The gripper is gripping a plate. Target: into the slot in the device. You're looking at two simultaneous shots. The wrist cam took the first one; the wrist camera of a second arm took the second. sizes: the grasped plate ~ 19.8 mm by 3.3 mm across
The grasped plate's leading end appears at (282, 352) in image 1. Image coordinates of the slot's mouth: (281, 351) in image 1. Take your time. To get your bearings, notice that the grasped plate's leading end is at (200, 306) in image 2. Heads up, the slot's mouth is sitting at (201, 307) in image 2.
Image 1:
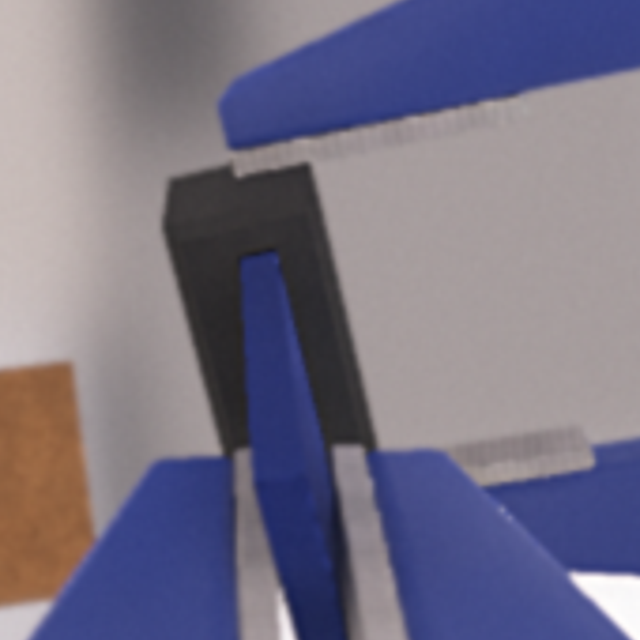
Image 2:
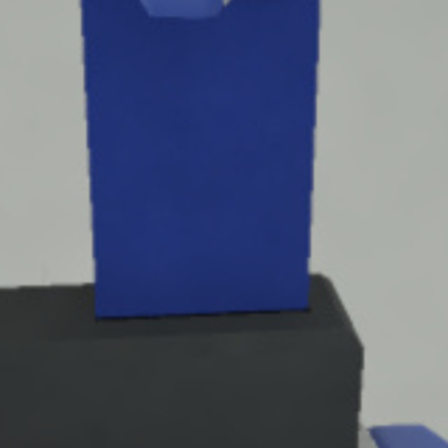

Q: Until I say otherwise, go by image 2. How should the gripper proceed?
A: It's lined up and straight, so slide it straight in.

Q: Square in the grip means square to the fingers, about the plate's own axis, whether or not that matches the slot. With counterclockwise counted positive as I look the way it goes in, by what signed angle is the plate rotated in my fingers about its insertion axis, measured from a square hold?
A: 12.4°

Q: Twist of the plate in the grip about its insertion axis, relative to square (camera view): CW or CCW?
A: CCW
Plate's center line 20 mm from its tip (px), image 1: (292, 435)
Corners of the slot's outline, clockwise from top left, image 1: (236, 256), (276, 247), (324, 442), (286, 451)
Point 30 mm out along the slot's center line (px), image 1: (297, 487)
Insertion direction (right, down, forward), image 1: [-0.06, -0.27, 0.96]
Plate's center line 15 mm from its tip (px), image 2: (200, 154)
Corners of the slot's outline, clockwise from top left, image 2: (94, 303), (303, 294), (310, 311), (94, 321)
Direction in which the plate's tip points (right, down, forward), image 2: [0.01, 0.90, 0.43]
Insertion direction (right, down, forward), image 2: [0.01, 0.90, 0.43]
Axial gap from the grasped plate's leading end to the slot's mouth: 0.2 mm
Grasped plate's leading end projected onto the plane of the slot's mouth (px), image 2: (200, 308)
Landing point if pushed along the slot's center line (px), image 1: (282, 351)

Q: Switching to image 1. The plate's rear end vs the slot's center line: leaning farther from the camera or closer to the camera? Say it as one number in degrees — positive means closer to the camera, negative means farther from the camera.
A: 0.1

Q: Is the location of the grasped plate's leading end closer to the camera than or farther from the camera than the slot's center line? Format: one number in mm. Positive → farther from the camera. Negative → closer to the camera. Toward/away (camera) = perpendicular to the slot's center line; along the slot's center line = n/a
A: 0.1

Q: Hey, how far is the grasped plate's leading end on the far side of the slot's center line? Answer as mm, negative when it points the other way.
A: 0.1
